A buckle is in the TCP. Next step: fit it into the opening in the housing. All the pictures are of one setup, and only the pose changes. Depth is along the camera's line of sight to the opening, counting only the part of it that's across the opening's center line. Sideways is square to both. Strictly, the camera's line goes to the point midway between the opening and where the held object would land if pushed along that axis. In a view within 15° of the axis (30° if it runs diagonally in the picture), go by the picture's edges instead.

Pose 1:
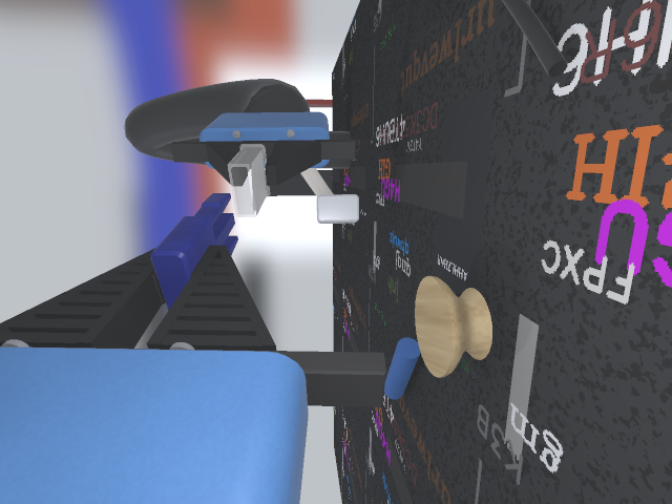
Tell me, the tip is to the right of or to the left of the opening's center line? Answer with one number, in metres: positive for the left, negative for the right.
0.0000

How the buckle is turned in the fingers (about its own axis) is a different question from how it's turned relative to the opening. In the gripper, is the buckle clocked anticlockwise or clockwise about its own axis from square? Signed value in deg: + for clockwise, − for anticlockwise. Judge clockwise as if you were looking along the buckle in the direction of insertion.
0.0
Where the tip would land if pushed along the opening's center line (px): [242, 191]

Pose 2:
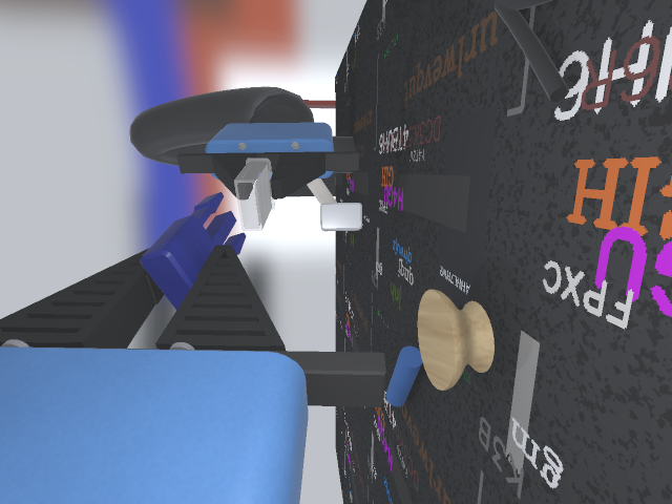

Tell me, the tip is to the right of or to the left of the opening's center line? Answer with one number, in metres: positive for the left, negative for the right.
0.0056

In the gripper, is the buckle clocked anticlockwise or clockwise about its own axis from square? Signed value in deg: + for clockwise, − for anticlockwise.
-19.4
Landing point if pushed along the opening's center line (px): [243, 192]

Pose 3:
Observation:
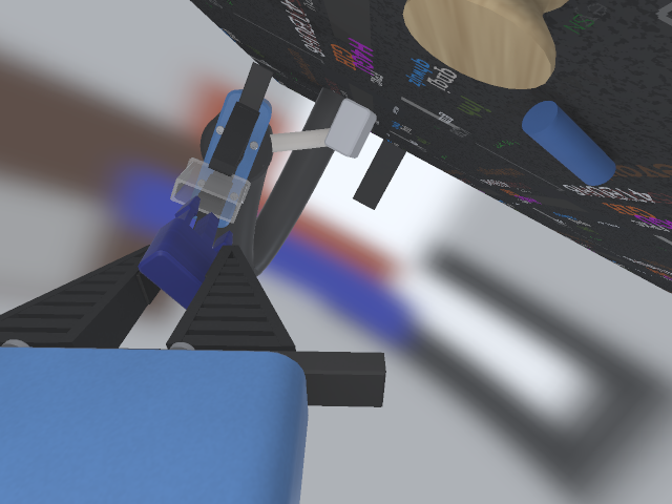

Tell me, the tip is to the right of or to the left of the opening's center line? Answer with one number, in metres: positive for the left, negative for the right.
-0.0043

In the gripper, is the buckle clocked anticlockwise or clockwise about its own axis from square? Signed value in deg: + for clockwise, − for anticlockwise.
-31.9
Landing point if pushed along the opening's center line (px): [211, 213]

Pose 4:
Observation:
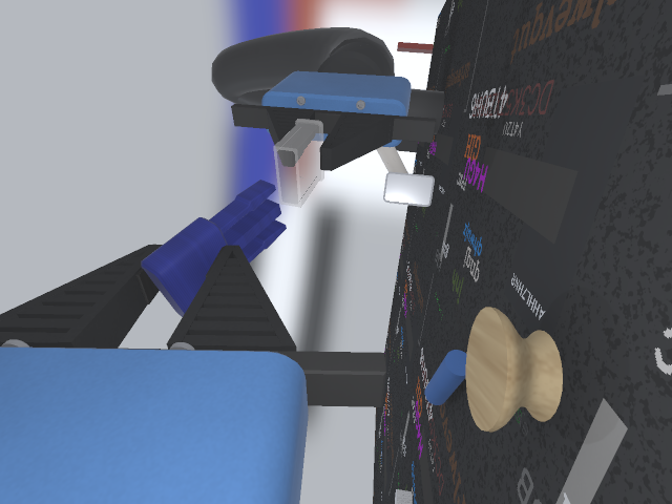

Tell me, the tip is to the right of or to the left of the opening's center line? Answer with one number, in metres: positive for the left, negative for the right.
-0.0024

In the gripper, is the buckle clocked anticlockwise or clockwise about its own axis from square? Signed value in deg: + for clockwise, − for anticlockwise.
-5.8
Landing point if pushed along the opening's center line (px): [292, 181]

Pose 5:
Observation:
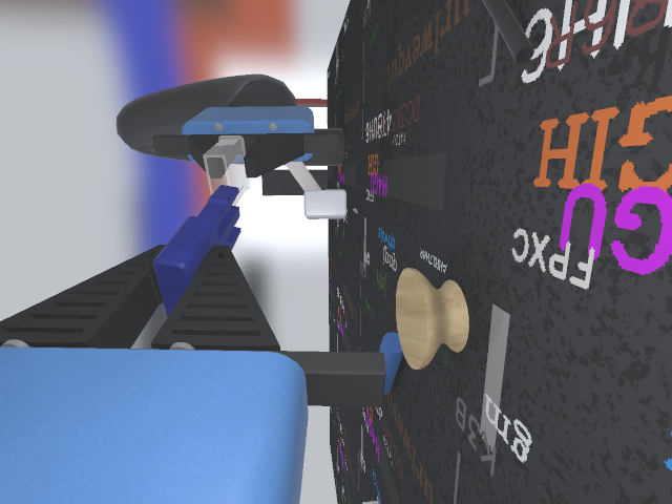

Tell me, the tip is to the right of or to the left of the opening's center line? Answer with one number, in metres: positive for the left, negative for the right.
-0.0140

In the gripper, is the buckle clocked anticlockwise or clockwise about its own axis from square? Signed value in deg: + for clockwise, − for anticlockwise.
8.1
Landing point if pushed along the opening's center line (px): [248, 183]

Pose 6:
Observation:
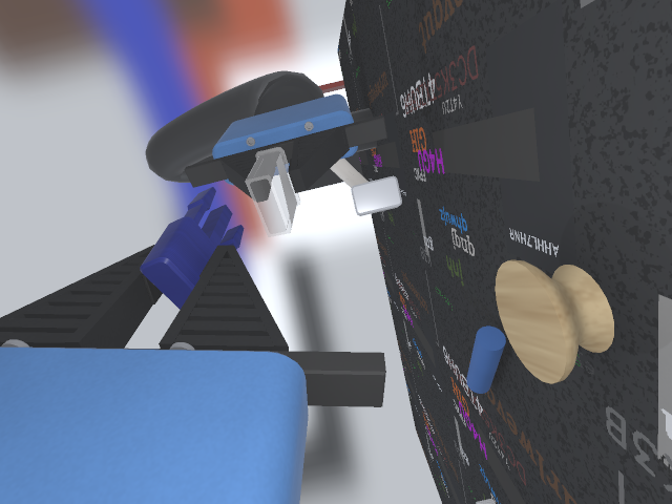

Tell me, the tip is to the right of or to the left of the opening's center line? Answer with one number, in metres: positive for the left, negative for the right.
0.0161

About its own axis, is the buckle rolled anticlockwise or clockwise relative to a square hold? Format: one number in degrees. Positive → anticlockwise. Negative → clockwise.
24.6
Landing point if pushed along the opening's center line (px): [222, 210]
